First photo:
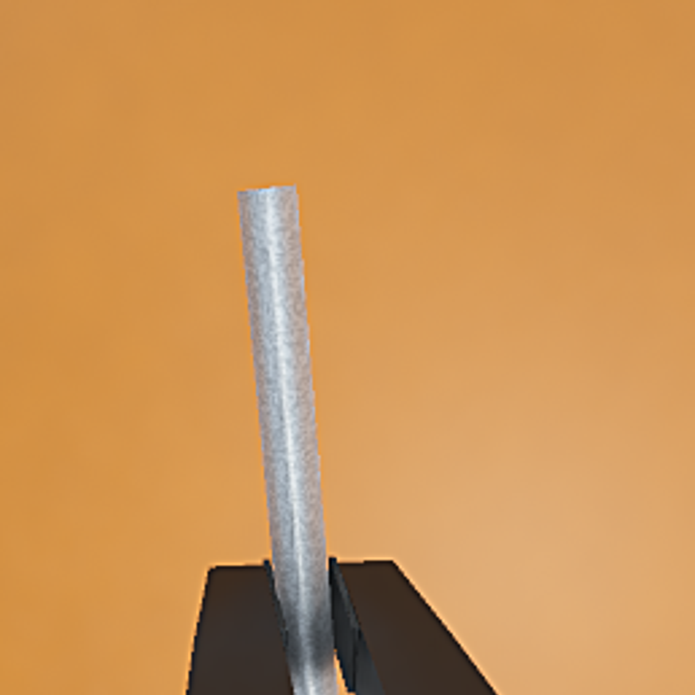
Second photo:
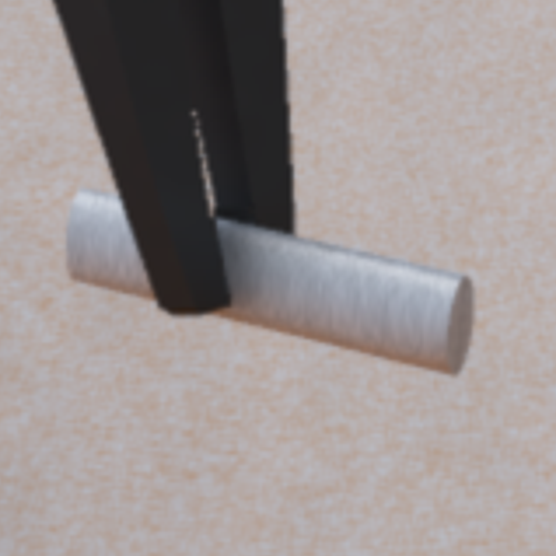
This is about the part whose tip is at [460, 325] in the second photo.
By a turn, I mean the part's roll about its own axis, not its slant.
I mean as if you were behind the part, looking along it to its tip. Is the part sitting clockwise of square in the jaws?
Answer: no
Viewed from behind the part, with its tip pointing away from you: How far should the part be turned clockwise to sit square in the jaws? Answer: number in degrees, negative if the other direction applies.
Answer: 11
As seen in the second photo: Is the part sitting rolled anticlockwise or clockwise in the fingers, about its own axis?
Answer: clockwise
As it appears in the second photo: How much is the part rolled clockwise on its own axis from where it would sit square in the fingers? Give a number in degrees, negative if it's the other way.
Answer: 11
